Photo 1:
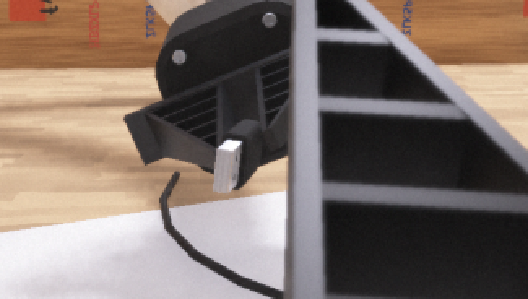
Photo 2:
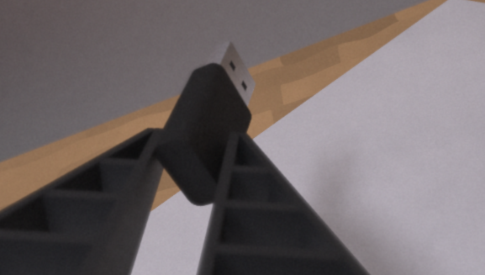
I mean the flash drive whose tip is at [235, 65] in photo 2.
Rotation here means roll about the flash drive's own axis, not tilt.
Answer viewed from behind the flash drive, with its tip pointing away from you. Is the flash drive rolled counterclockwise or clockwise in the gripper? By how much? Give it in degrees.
counterclockwise, 29.6 deg
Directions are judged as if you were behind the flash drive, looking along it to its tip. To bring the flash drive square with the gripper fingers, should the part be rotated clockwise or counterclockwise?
clockwise
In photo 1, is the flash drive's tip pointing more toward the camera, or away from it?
toward
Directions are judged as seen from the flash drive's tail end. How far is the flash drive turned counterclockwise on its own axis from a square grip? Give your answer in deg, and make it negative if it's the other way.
29.6
